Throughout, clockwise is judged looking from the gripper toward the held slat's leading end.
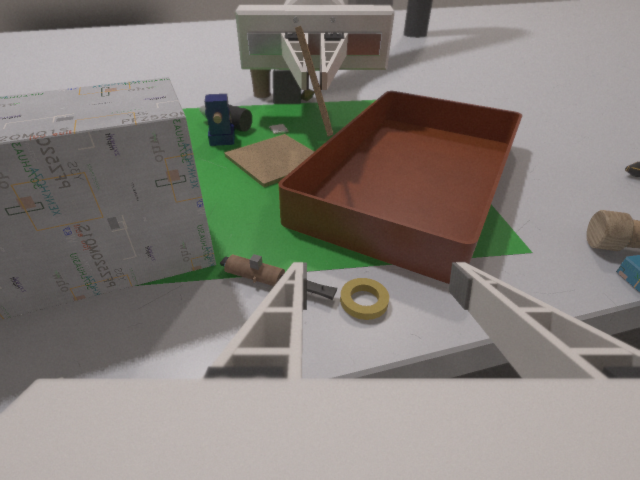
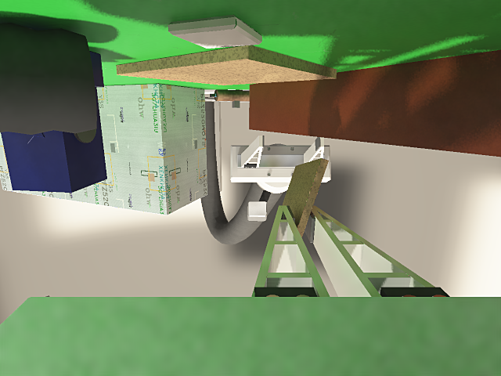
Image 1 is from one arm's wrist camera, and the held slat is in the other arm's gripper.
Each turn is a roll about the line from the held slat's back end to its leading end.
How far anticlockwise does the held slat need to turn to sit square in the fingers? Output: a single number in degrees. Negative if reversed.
19
